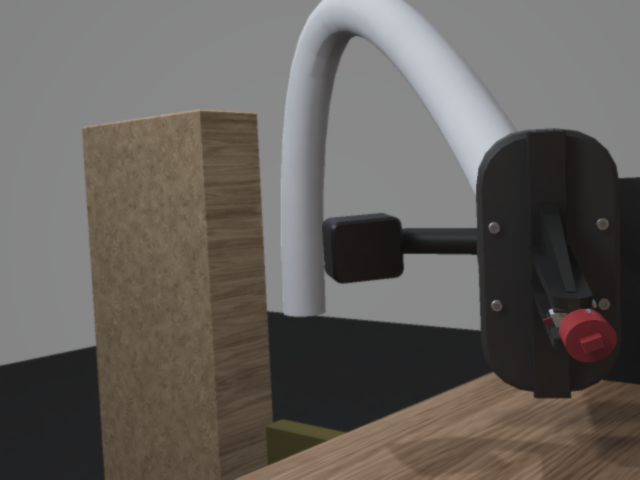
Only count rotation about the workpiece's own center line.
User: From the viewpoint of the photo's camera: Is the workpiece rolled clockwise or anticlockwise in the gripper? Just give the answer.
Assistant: anticlockwise
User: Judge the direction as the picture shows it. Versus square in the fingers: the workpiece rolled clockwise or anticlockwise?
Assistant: anticlockwise
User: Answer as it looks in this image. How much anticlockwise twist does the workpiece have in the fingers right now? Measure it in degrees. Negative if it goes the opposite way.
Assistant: 19.7
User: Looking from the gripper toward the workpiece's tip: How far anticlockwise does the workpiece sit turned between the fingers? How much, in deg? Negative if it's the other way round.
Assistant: -19.7
